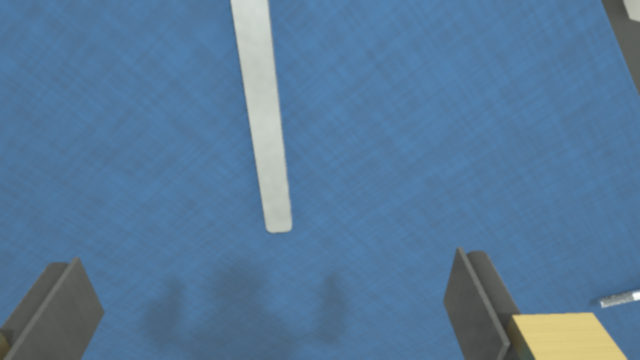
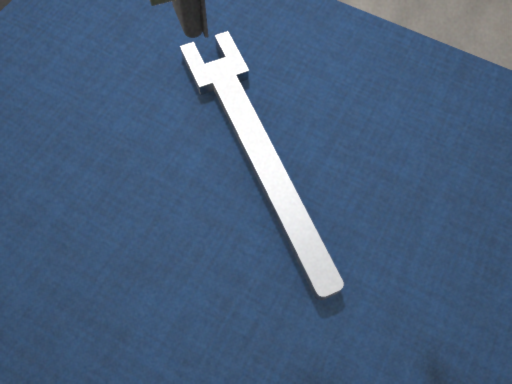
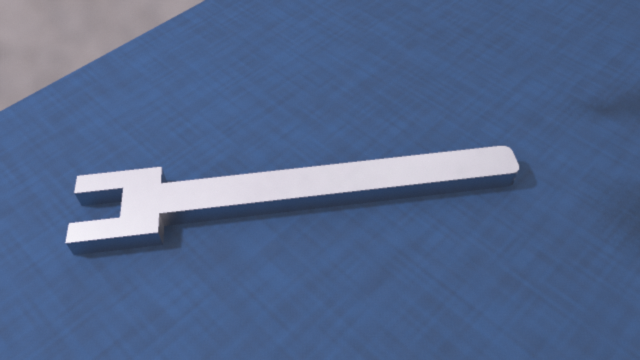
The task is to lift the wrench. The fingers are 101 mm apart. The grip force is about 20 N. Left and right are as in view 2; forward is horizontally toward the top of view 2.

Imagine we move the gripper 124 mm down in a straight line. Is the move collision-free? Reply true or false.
true
